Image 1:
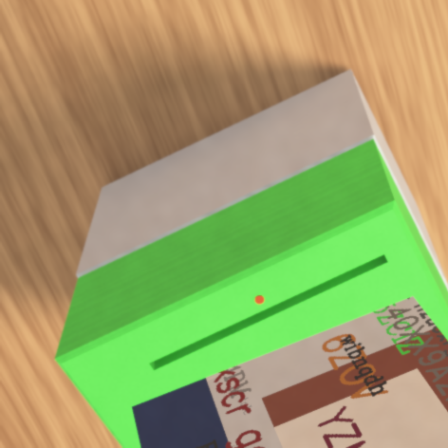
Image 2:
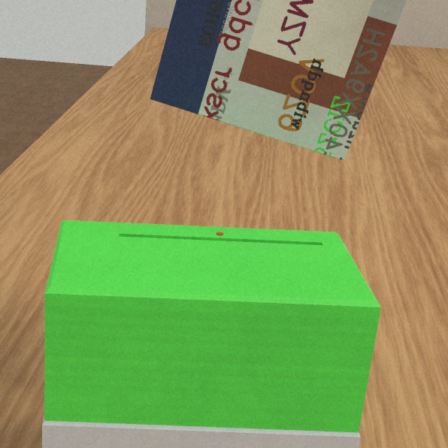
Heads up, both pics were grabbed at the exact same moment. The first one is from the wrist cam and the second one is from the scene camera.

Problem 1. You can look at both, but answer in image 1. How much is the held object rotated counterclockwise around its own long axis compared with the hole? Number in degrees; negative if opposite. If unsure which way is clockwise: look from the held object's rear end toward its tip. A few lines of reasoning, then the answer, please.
Across its tip, its midline runs from [139, 404] to [406, 300]
Matched to the hole, that would run from [152, 425] to [398, 278]
So it's rolled about 12° clockwise
Answer: -12
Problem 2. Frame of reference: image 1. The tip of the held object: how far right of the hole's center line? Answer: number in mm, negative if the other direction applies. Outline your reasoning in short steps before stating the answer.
Tip at [277, 350], hole at [267, 312]
Gap along the axis ≈ 28.6 mm
Pushed straight in, it lands at [272, 274]
Its miss has a component of 6.7 px right
Scale that way ≈ 4.83 px/mm
Offset = 6.7 / 4.83 = 1.4 mm
Answer: 1.4
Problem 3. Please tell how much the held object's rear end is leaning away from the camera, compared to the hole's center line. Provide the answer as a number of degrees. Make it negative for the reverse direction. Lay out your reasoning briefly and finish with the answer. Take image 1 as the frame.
Tip at [277, 350]
20 mm back along its center line: [308, 413]
If it were straight, that would be at [282, 418]
The difference has a component of 0.8 px closer to the camera
At about 4.96 px/mm, that's 0.8 / 4.96 = 0.2 mm
Its rear end leans asin(0.2 / 20) = 1° that way, so its tip points farther from the camera
Answer: -1
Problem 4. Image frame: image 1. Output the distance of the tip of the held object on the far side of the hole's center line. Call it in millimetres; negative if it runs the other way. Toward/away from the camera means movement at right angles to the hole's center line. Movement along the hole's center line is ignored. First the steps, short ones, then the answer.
Image 1: tip at [277, 350], hole at [267, 312]
Image 2: tip at [246, 129], hole at [221, 239]
Let g be the gap along the axis, d the offset away from image 1's camera, and s the offset to the right in image 1
s ≈ 1.4 mm
In image 1 it looks 6.9 mm out along the axis: 0.52 g + 0.85 d - 0.01 s = 6.9
In image 2 it looks 29.7 mm out along the axis: 0.93 g - 0.34 d - 0.1 s = 29.7
Solving: g = 28.7 mm, d = -9.4 mm
Answer: -9.4
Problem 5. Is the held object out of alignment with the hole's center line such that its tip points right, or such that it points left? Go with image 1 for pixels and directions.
Left
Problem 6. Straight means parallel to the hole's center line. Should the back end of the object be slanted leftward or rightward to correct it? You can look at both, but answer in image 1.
It should be slanted leftward.
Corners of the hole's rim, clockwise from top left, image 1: [149, 362], [383, 254], [387, 262], [154, 370]
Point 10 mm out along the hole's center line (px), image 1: [269, 338]
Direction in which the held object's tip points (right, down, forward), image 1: [-0.36, -0.41, 0.84]
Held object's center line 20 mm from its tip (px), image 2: [270, 56]
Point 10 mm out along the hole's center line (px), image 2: [224, 204]
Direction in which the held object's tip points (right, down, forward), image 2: [-0.25, 0.85, 0.47]
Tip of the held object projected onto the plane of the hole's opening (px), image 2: [236, 229]
